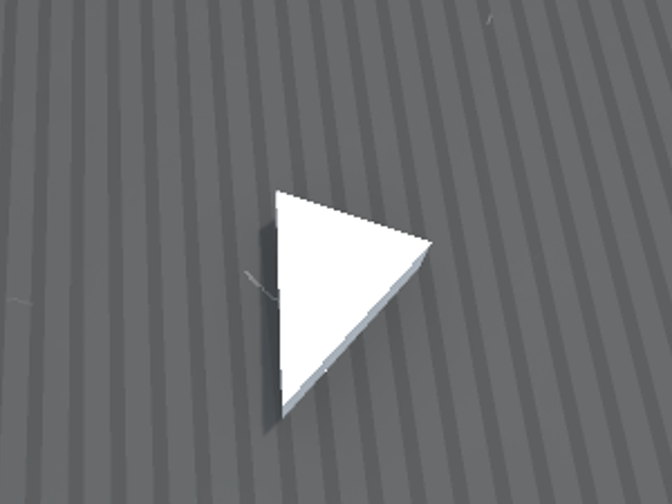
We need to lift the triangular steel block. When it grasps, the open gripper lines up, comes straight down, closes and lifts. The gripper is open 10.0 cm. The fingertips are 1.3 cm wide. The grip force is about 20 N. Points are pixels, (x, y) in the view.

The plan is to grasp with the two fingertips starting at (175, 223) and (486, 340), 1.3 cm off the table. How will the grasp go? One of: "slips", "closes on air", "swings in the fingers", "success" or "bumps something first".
success
